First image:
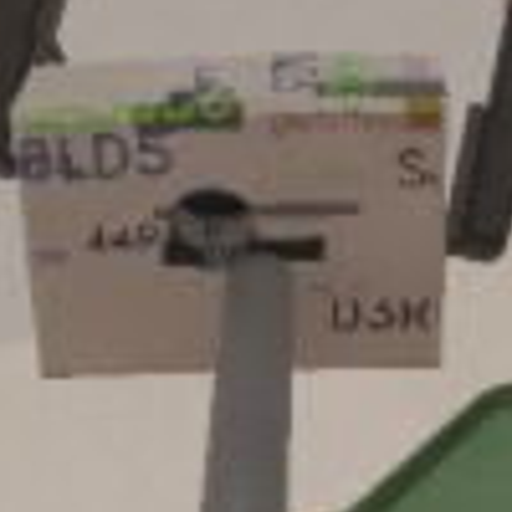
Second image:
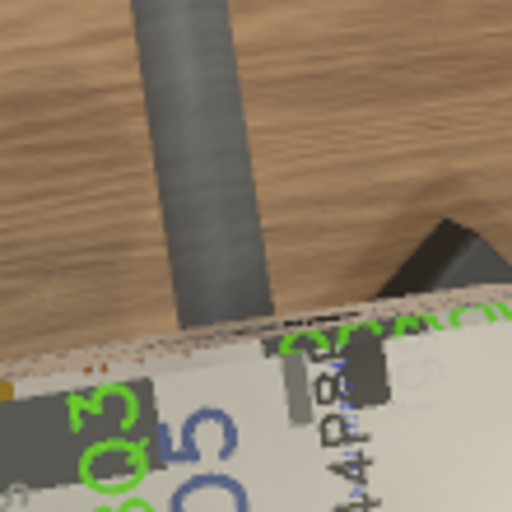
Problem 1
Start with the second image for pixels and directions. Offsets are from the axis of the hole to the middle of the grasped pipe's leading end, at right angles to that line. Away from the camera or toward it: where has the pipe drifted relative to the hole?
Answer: Away from it
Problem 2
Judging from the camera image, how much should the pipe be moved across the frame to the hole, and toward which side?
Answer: 4.8 mm toward the right
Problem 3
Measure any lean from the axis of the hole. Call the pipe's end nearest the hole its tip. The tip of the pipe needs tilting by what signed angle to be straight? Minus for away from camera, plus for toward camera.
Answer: -3°
